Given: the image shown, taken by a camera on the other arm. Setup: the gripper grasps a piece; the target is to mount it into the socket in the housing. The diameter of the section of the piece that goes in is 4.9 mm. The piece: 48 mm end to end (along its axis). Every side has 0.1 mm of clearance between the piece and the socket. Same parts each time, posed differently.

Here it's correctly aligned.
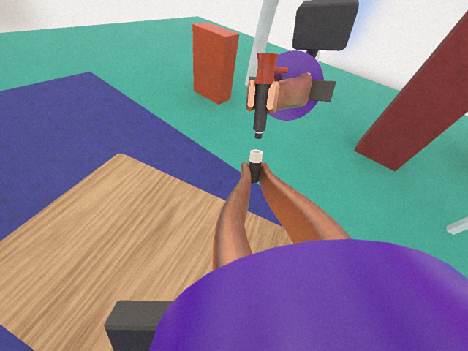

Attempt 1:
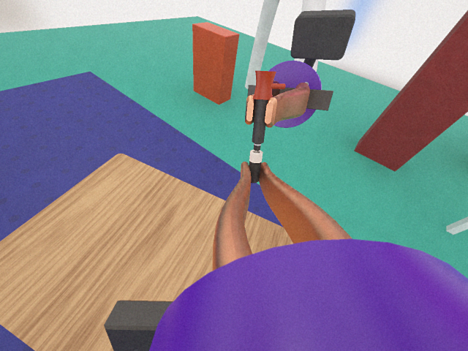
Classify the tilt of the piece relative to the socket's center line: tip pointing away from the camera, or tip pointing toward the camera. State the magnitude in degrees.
0 degrees

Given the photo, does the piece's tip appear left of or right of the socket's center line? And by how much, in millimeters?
0 mm

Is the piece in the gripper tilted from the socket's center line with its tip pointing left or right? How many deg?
0 degrees

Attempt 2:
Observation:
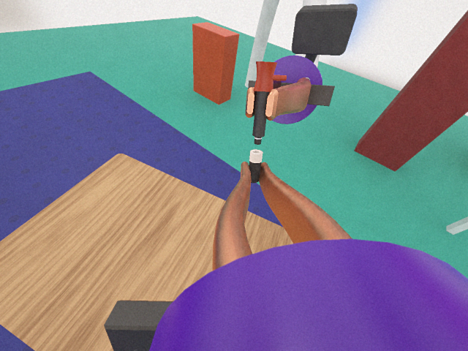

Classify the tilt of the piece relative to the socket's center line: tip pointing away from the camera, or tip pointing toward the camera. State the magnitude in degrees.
0 degrees

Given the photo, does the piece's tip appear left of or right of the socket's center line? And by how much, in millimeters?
0 mm

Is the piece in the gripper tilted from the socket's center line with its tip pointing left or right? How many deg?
0 degrees

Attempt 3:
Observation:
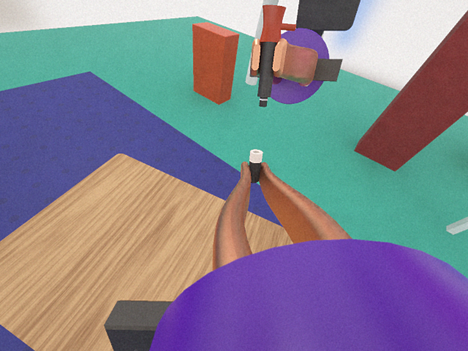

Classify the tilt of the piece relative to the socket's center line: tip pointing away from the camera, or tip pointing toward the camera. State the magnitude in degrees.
0 degrees

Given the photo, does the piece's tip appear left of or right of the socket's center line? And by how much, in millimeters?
Right, 1 mm

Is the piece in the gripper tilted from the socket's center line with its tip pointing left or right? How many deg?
0 degrees

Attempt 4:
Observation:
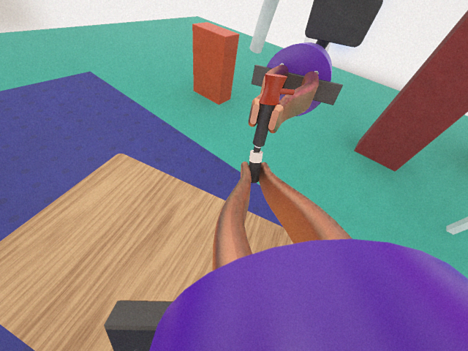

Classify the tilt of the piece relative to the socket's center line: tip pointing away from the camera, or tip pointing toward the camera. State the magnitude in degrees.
Away, 10 degrees

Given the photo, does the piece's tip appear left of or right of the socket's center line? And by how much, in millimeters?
0 mm

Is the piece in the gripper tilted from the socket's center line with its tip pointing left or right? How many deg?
Left, 7 degrees

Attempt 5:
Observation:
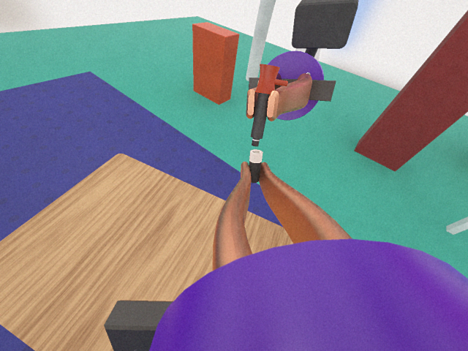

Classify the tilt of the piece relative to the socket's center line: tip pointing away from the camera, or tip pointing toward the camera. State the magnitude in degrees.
Toward, 6 degrees

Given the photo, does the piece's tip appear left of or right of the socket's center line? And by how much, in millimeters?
Left, 2 mm

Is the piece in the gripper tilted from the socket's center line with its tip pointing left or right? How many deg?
Left, 4 degrees

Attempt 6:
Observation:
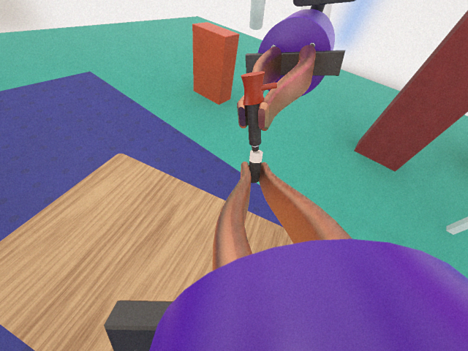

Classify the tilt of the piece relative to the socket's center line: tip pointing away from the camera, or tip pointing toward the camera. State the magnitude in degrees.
Away, 16 degrees

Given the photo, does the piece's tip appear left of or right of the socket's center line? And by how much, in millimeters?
Left, 1 mm

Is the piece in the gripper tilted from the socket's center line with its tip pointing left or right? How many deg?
Right, 7 degrees

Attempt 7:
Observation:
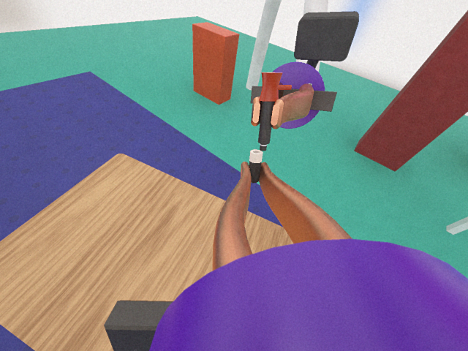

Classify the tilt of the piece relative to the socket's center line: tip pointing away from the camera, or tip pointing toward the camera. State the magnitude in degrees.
Away, 3 degrees

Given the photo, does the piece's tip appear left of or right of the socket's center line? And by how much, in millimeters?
Right, 4 mm

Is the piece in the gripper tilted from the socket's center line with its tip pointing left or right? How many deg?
Right, 1 degree
